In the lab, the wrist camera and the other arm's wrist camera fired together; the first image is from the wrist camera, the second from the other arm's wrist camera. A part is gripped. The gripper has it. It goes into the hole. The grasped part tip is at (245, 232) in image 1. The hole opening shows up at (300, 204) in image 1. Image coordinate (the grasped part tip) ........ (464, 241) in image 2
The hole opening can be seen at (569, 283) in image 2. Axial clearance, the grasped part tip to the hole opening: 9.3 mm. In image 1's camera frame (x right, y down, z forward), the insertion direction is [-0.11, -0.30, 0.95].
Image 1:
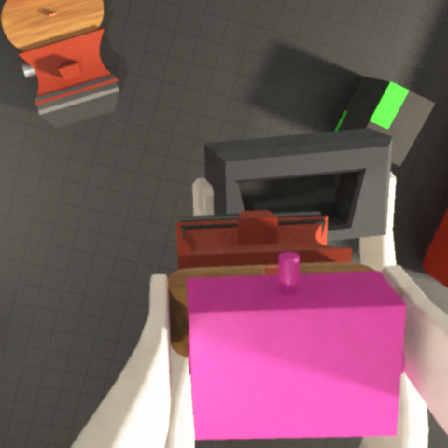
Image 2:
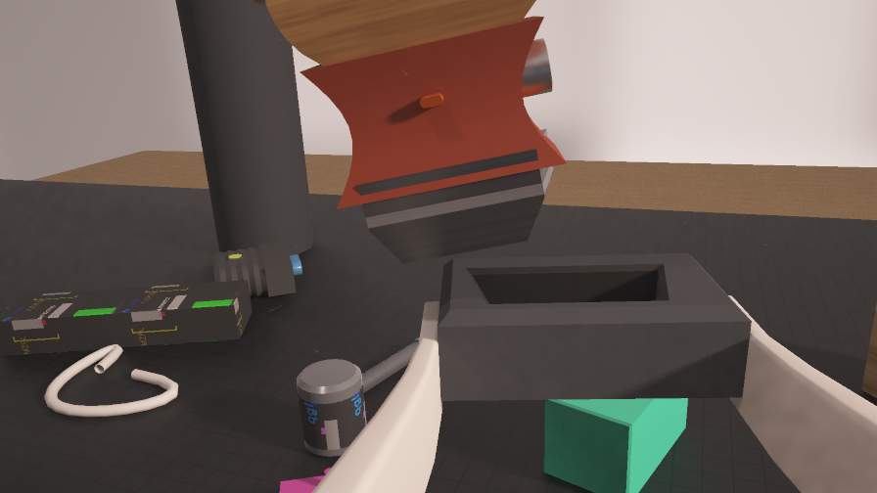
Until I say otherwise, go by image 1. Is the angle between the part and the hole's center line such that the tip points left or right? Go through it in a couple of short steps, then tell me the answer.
Tip at (245, 232)
50 mm back along its center line: (276, 321)
If it were straight, that would be at (320, 317)
The difference has a component of 42.4 px left
At about 5.05 px/mm, that's 42.4 / 5.05 = 8.4 mm
Its tail end leans asin(8.4 / 50) = 10° that way, so its tip points right
Answer: Right

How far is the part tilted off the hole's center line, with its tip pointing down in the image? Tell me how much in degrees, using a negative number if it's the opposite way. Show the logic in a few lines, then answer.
Tip at (245, 232)
50 mm back along its center line: (276, 321)
If it were straight, that would be at (320, 317)
The difference has a component of 3.8 px down in the image
At about 4.73 px/mm, that's 3.8 / 4.73 = 0.8 mm
Its tail end leans asin(0.8 / 50) = 1° that way, so its tip points up in the image
Answer: -1

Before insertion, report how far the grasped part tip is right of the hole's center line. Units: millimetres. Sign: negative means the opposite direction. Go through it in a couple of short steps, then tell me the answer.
Tip at (245, 232), hole at (300, 204)
Gap along the axis ≈ 9.3 mm
Pushed straight in, it lands at (236, 221)
Its miss has a component of 63.2 px left
Scale that way ≈ 3.49 px/mm
Offset = 63.2 / 3.49 = 18.1 mm
Answer: -18.1

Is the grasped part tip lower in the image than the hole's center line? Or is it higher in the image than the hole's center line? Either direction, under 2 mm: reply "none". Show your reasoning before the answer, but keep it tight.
Tip at (245, 232), hole at (300, 204)
Gap along the axis ≈ 9.3 mm
Pushed straight in, it lands at (236, 221)
Its miss has a component of 15.2 px down in the image
Scale that way ≈ 3.43 px/mm
Offset = 15.2 / 3.43 = 4.4 mm
Answer: Lower
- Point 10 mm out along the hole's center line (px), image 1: (314, 215)
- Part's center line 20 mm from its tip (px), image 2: (440, 127)
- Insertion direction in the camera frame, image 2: [0.04, 0.94, 0.33]
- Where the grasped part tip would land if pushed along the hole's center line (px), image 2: (466, 291)
